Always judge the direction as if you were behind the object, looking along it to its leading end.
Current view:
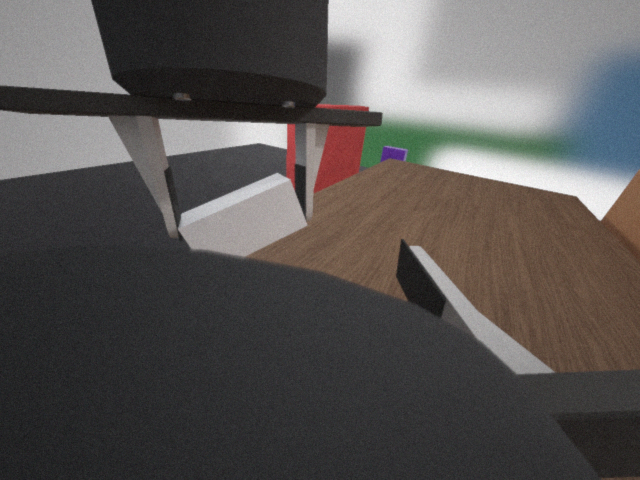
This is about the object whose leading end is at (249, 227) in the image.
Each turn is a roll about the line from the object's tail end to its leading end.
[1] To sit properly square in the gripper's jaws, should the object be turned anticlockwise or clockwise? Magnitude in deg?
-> 19.9 deg anticlockwise

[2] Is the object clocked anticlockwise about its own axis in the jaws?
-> no
